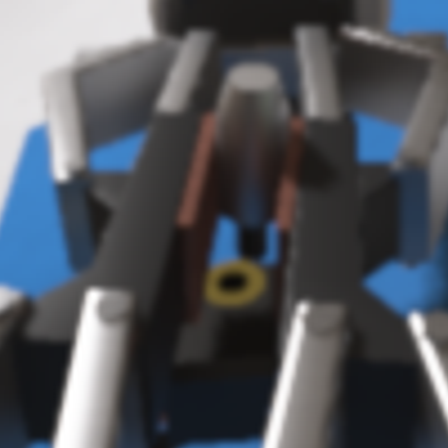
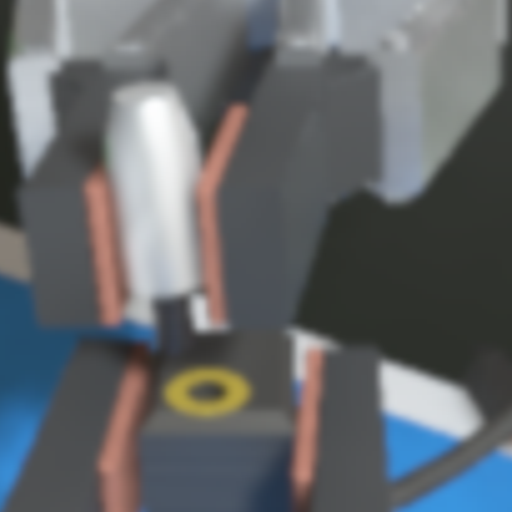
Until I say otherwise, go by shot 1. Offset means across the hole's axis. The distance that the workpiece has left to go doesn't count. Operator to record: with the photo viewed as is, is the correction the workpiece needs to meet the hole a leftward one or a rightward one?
Leftward
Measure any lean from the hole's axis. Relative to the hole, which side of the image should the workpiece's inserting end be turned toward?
Right
